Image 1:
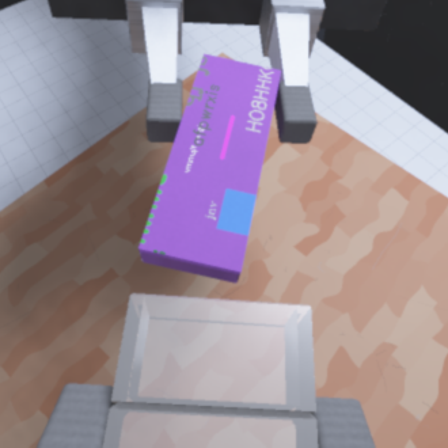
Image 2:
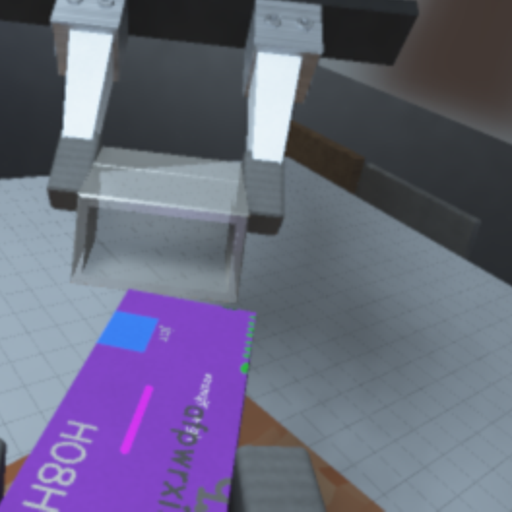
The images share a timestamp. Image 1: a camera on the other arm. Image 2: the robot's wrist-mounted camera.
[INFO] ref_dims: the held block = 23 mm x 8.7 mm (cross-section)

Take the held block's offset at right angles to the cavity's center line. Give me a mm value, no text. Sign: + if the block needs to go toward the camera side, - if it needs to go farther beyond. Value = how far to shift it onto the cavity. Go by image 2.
7.7

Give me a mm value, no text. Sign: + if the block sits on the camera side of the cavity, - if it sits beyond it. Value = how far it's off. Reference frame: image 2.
-7.7

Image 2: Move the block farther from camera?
No

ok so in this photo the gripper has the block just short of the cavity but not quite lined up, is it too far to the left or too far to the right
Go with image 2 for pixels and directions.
too far to the right

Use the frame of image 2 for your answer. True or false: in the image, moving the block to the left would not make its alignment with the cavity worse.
True

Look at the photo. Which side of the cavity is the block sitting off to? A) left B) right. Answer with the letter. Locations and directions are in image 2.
B

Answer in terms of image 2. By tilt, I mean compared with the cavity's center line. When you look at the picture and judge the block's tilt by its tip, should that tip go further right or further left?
The tip should go further left.

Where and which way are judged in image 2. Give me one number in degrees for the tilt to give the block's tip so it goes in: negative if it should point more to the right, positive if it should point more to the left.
+9°

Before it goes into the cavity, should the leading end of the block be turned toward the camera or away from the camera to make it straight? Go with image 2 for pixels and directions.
toward

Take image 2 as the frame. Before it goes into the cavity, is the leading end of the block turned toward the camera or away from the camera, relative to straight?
away
